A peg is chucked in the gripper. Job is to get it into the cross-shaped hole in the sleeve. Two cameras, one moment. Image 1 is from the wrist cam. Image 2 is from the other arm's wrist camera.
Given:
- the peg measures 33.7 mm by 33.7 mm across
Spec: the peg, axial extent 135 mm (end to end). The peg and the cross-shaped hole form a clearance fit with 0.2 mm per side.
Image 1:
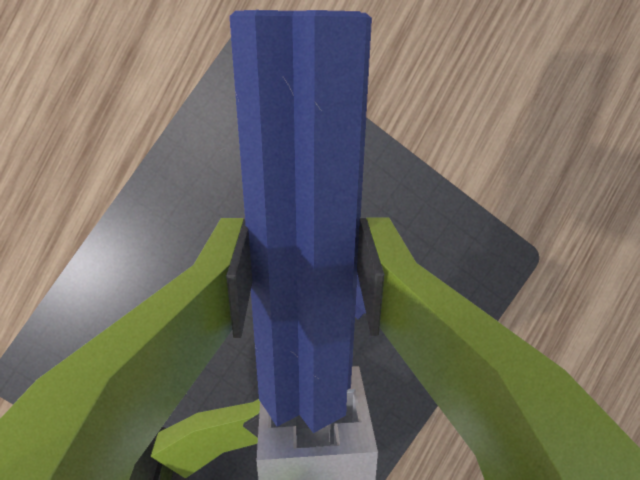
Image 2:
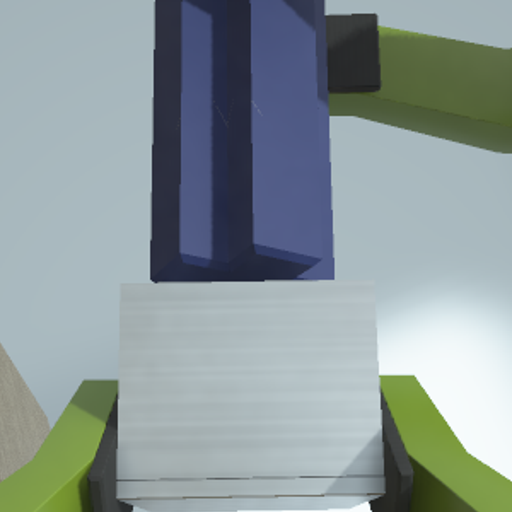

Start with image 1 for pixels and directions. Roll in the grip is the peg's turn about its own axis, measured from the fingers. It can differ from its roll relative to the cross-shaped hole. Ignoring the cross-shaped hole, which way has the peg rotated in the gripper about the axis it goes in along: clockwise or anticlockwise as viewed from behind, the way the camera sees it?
anticlockwise

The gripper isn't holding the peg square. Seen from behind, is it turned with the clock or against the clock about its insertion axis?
It's turned against the clock.

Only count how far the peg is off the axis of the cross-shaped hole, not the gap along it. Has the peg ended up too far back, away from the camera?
Yes

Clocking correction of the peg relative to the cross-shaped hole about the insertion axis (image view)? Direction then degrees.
CW 29 deg

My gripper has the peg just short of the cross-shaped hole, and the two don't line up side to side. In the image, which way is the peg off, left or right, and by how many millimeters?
Left, 3.1 mm

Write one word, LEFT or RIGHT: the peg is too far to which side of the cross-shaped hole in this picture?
LEFT
